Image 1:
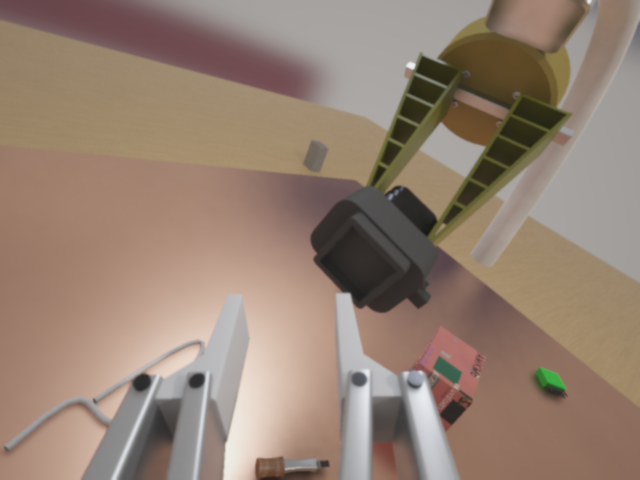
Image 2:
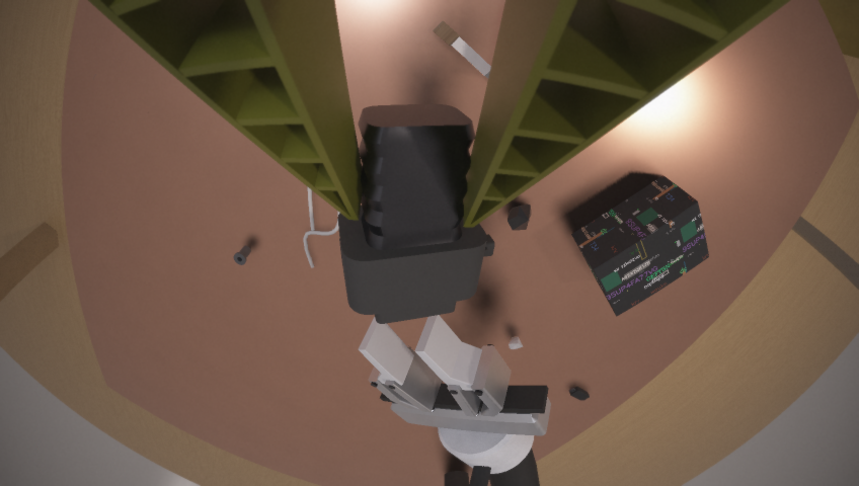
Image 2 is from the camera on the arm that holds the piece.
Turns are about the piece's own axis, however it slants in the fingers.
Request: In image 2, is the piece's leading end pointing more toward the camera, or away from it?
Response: away
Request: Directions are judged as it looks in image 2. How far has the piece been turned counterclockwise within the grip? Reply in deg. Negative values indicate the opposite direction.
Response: 17
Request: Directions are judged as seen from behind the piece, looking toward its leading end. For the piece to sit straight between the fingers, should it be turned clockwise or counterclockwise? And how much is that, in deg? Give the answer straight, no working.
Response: clockwise, 17°
